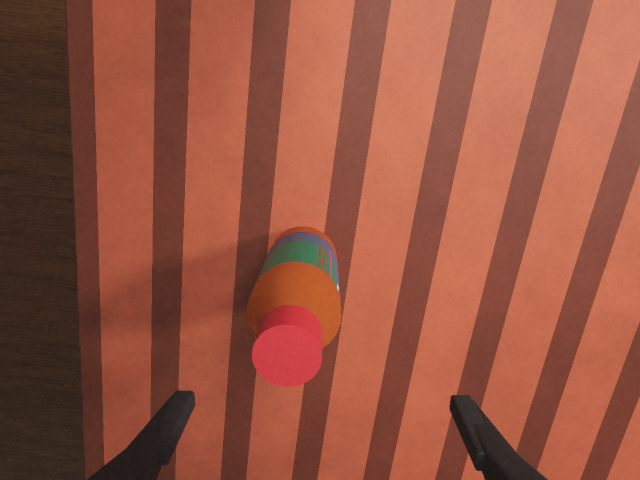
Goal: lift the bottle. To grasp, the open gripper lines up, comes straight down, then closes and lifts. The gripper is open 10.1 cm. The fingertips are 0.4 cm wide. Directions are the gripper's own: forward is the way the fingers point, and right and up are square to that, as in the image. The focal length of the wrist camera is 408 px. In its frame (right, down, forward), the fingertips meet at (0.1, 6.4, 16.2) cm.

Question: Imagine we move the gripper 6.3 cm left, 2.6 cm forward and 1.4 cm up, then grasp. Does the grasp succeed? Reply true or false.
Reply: false

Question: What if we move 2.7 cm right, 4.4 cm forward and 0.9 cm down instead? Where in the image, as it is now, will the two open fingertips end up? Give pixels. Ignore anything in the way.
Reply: (275, 358) and (475, 361)

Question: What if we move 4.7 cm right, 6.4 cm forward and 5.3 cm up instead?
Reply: (318, 230) and (516, 233)

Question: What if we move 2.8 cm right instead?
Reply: (266, 399) and (521, 403)

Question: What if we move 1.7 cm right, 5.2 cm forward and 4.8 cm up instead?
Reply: (255, 245) and (463, 248)
